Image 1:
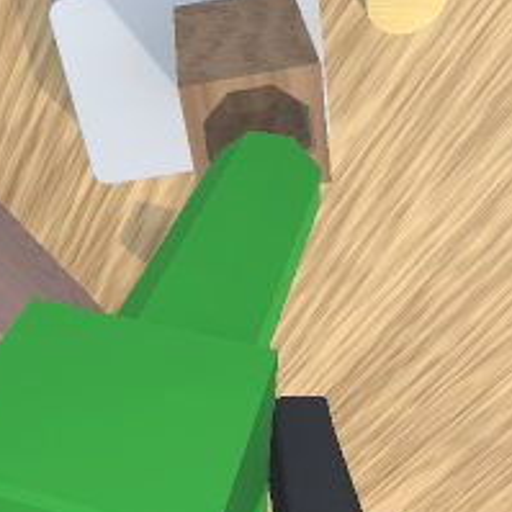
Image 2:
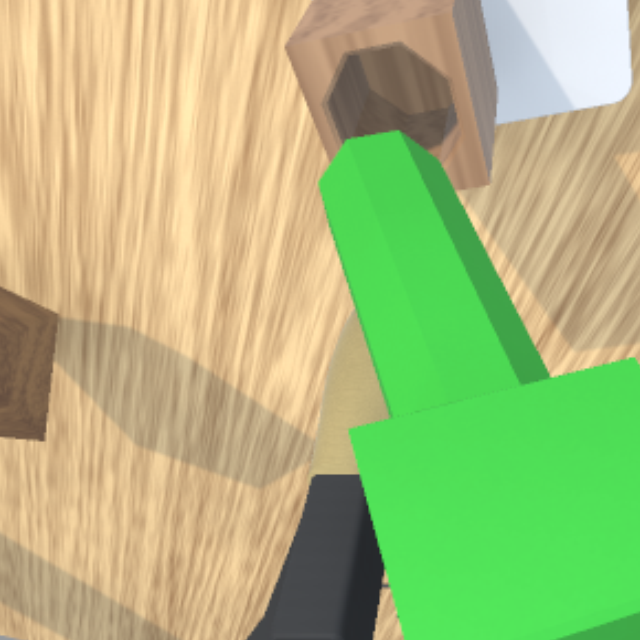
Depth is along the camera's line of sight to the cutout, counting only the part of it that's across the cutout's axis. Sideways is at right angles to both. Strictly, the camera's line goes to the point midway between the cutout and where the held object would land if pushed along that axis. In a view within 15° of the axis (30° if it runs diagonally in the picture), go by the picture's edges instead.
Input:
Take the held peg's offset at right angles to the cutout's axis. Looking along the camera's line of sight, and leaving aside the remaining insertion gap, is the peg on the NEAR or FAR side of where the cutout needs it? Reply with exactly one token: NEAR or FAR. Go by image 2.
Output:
FAR

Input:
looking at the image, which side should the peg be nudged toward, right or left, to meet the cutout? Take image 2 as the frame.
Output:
left

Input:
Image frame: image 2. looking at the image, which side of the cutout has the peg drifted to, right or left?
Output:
right

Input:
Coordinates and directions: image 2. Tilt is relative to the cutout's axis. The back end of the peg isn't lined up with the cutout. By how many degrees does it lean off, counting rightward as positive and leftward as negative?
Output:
+20°
